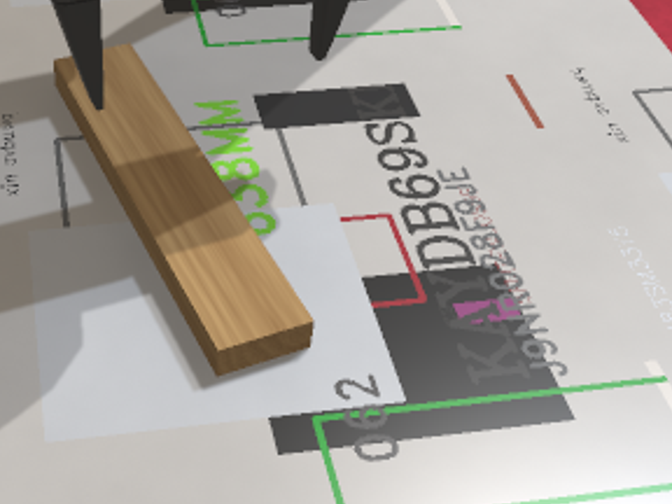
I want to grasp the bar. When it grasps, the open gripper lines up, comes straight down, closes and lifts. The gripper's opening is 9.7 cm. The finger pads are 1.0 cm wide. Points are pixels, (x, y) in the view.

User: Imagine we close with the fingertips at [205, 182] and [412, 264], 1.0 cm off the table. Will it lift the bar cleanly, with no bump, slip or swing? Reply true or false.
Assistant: false
